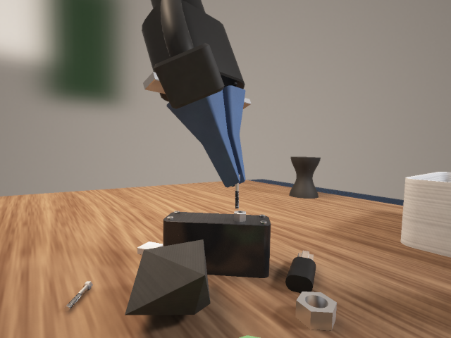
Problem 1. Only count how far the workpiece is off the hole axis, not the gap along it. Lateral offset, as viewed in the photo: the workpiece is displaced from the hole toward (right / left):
Left
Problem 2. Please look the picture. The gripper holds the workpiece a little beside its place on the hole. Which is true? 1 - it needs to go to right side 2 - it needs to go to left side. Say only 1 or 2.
1
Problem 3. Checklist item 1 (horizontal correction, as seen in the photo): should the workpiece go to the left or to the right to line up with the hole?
Right
